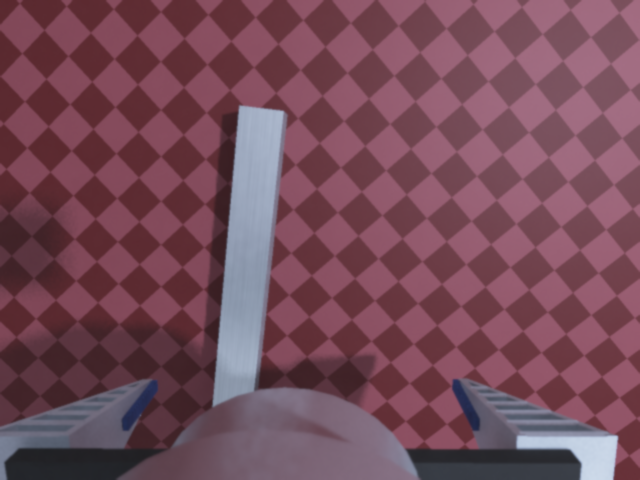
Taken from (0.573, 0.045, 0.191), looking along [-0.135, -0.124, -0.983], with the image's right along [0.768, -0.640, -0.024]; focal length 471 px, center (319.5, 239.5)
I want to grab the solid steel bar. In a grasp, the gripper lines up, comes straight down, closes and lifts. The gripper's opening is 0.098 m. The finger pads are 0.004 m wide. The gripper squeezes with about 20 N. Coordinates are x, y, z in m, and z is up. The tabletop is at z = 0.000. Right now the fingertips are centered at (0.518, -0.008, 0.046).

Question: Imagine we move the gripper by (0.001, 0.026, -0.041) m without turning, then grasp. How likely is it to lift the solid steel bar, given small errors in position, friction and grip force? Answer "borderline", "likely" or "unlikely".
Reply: likely

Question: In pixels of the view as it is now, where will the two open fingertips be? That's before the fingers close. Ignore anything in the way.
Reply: (153, 289) and (390, 288)

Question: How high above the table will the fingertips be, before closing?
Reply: 0.005 m

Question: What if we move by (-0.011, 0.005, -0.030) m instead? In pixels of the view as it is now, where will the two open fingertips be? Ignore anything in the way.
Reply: (157, 355) and (403, 354)
